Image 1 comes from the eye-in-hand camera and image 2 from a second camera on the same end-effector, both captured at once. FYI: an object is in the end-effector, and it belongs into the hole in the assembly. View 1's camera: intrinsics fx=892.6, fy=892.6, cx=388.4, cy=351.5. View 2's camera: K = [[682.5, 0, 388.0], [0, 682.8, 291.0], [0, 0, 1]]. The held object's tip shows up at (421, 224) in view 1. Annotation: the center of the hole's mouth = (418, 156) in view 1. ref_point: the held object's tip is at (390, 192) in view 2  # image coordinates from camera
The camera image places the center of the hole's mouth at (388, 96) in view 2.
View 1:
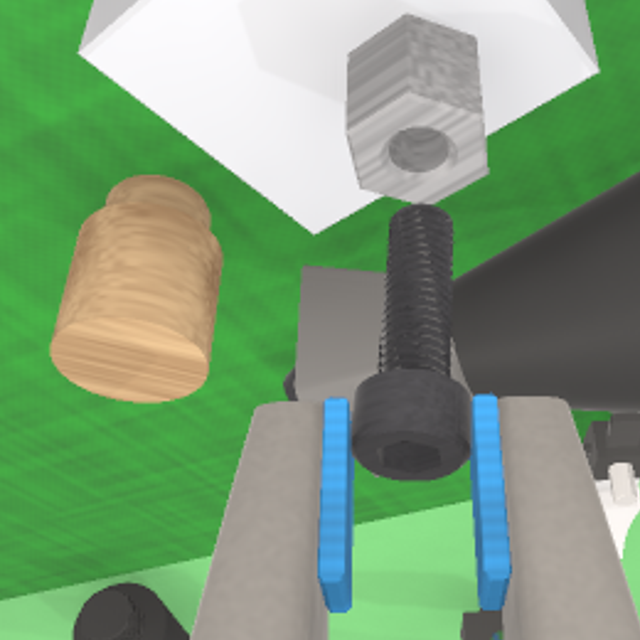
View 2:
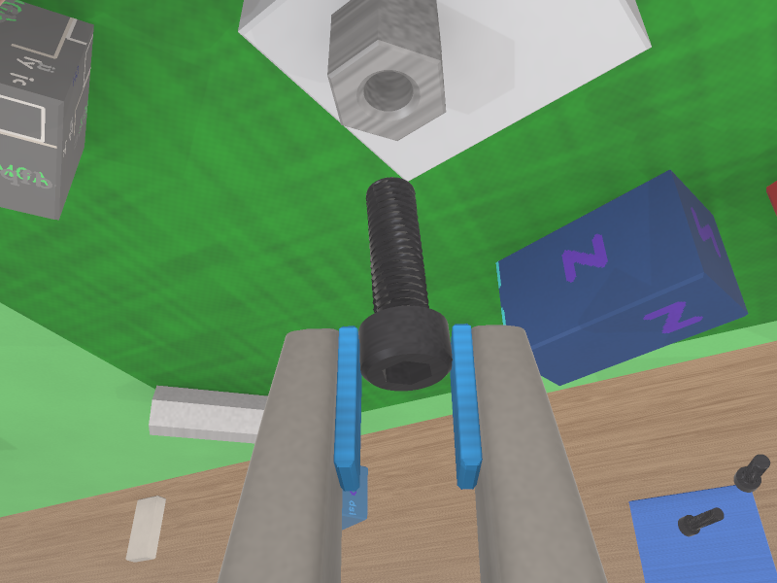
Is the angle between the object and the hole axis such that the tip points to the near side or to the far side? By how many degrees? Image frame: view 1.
1° to the far side
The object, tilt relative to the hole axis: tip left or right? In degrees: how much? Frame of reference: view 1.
4° right
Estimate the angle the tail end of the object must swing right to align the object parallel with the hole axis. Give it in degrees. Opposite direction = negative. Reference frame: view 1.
4
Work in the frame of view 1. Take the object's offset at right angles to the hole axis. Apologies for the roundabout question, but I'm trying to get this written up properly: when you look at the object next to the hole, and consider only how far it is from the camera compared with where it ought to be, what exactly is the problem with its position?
It's too close to the camera
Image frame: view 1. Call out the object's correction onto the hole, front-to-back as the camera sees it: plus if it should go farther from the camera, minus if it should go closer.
+3.7 mm
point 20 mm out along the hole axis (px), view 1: (424, 312)
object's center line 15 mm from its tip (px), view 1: (414, 360)
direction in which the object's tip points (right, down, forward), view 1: [0.06, -0.82, 0.57]
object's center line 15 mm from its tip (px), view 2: (400, 298)
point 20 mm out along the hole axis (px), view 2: (389, 219)
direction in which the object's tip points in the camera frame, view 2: [-0.07, -0.83, 0.55]
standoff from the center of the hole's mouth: 12.8 mm
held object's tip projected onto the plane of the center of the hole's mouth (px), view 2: (389, 119)
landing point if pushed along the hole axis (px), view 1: (418, 128)
